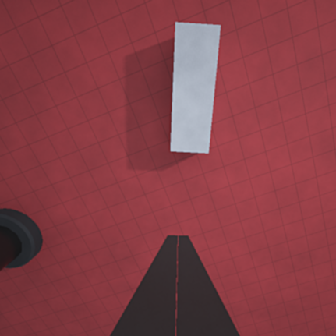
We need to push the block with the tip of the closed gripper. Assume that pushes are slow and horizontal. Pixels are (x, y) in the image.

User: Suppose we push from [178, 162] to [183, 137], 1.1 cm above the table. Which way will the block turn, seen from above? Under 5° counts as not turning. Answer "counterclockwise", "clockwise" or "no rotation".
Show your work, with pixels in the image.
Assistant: In the image, it goes mostly up.
The center of mass is at [192, 95].
The push's line passes through the center of mass.
Pushing up, through the center of mass, slides it with almost no turn.
Answer: no rotation
